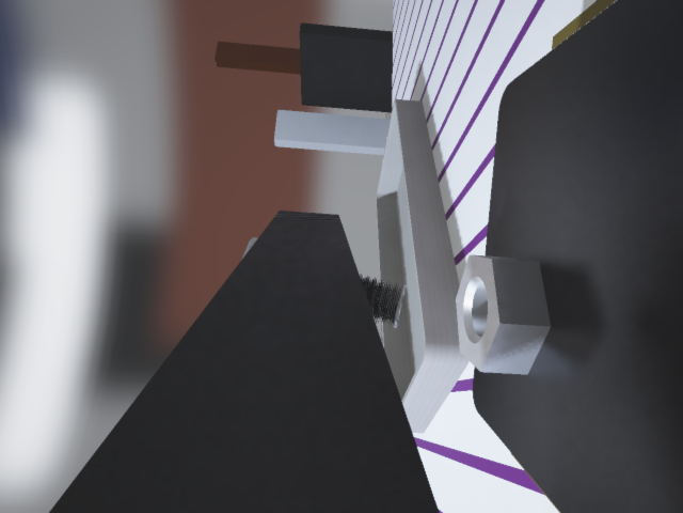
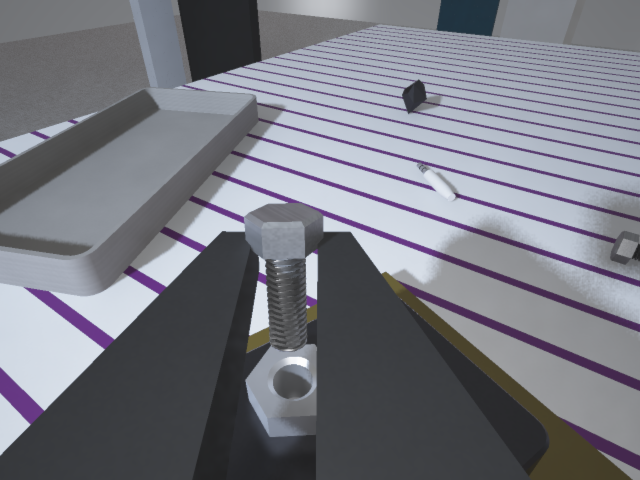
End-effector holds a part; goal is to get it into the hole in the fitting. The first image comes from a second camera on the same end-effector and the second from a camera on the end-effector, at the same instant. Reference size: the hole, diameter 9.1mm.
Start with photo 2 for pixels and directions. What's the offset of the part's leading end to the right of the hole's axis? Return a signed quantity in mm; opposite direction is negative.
-0.4

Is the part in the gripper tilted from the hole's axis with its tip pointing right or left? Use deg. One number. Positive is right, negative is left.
-1.5

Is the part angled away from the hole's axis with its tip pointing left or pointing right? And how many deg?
Left, 1.5 degrees

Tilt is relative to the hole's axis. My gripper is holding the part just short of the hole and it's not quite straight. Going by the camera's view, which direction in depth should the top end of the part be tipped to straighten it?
Toward the camera

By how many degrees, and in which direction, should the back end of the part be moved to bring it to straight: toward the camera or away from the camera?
14.8°, toward the camera

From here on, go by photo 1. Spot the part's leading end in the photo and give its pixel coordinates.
(401, 306)

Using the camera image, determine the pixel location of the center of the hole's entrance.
(474, 309)

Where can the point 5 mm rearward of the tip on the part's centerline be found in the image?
(373, 299)

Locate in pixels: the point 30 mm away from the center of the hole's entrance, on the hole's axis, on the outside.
(300, 298)

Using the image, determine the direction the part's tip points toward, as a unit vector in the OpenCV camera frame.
[0.96, 0.22, -0.16]

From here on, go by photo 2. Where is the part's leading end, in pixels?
(288, 341)

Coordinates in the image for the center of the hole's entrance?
(292, 377)

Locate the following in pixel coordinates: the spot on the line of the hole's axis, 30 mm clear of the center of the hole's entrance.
(286, 279)

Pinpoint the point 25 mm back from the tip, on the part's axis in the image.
(284, 227)

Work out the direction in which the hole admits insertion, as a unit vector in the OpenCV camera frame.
[0.00, 0.80, 0.60]

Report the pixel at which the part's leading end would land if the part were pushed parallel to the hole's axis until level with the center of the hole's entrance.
(291, 377)

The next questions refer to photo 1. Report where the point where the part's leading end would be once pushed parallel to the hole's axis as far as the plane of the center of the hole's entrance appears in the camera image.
(474, 311)
